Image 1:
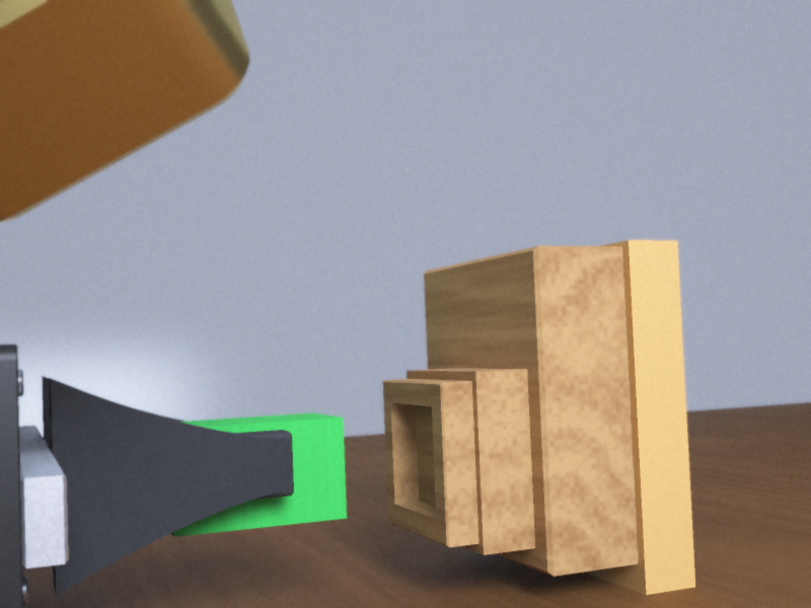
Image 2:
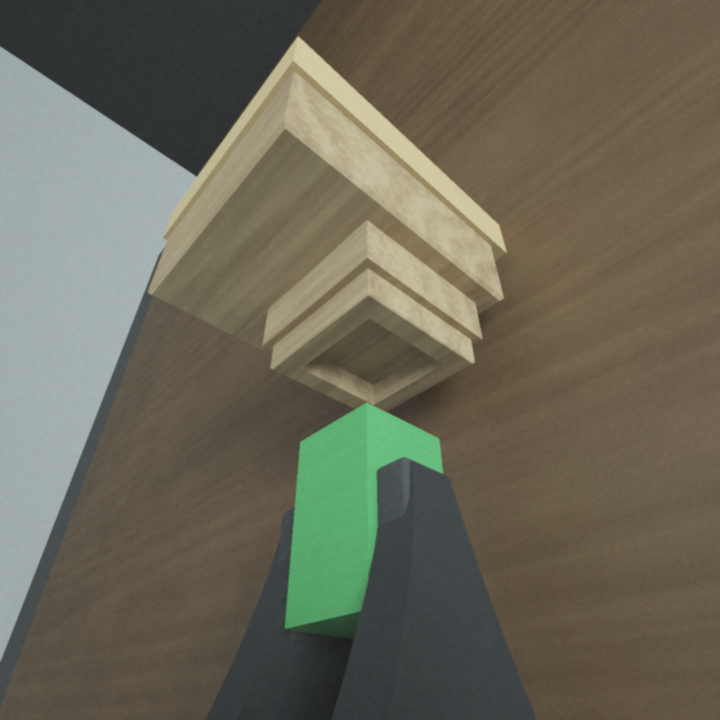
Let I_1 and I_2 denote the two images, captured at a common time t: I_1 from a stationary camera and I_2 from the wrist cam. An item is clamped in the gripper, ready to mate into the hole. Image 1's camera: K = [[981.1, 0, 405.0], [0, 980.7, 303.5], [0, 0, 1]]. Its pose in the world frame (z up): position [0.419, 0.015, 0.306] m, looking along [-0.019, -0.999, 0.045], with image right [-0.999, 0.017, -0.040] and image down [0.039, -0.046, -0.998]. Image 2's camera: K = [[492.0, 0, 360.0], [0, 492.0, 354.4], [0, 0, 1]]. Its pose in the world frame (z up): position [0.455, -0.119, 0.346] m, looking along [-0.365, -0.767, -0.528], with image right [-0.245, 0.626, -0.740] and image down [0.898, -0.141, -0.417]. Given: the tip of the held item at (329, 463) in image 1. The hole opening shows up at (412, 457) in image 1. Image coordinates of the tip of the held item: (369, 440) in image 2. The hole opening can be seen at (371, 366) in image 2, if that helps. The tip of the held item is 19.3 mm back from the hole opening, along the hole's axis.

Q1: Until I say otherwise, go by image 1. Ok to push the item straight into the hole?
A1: Yes. It's lined up and straight, so push it straight in.
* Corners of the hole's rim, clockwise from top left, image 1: (390, 402), (431, 406), (436, 518), (394, 504)
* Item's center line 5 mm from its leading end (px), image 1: (307, 464)
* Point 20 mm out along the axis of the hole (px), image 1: (327, 464)
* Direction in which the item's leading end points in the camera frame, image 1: [0.92, -0.02, 0.38]
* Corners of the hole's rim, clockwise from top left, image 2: (301, 368), (369, 318), (443, 364), (373, 404)
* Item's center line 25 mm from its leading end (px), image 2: (370, 563)
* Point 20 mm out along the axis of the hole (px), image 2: (373, 442)
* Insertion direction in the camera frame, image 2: [0.00, -0.78, 0.62]
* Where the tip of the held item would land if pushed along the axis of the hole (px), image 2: (368, 367)
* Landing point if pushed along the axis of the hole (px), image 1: (410, 456)
